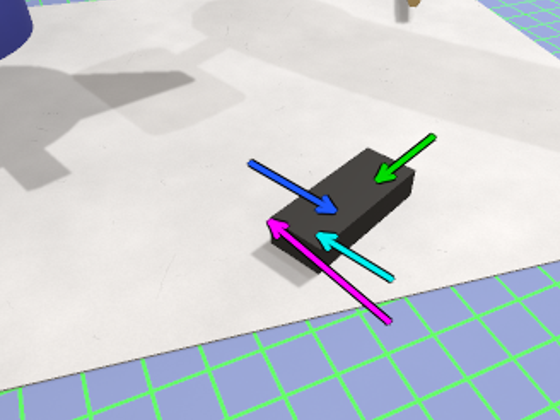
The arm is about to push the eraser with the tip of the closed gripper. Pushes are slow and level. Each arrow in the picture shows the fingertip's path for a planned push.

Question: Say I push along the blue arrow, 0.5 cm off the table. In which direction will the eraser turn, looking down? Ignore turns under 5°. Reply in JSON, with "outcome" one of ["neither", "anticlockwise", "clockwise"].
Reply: {"outcome": "anticlockwise"}
